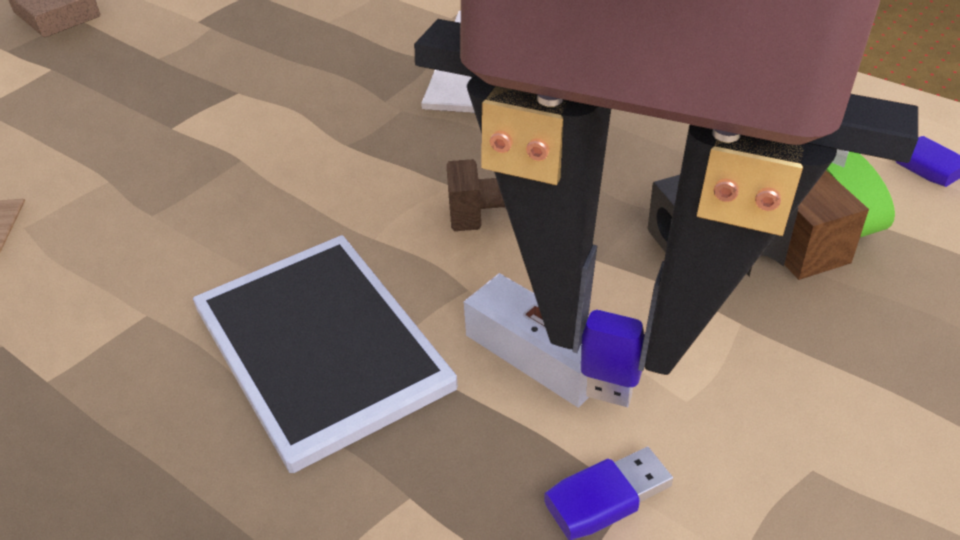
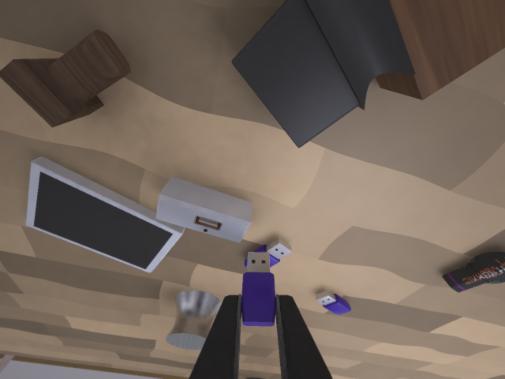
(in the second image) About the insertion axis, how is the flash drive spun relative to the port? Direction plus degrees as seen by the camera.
CCW 22°

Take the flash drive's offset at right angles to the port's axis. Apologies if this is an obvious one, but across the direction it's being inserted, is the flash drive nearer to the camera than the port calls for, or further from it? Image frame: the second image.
further

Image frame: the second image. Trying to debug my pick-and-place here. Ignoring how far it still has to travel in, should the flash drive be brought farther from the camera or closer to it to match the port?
Closer

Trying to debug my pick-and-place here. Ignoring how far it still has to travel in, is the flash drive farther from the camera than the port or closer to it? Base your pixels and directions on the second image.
Farther

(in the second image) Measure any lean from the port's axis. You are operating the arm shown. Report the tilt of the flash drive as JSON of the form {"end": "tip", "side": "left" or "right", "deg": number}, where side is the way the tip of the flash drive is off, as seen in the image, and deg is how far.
{"end": "tip", "side": "left", "deg": 2}

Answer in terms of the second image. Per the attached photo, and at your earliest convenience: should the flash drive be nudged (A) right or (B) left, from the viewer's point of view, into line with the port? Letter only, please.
B

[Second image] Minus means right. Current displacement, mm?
-28.8 mm

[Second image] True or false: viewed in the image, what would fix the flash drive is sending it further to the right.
False

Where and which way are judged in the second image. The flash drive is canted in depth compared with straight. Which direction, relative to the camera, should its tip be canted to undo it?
Away from the camera
